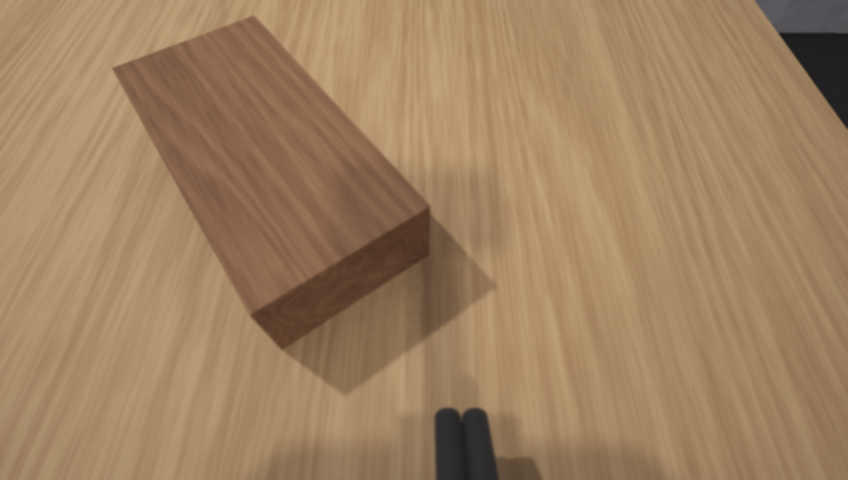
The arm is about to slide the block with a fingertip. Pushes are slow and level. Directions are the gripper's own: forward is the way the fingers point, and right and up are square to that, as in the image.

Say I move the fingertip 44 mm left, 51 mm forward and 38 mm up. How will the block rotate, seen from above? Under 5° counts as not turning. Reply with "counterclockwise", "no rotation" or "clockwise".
no rotation

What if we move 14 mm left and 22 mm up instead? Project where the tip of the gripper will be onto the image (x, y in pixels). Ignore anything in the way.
[406, 352]

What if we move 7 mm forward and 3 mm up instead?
[459, 394]

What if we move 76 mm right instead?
[740, 422]
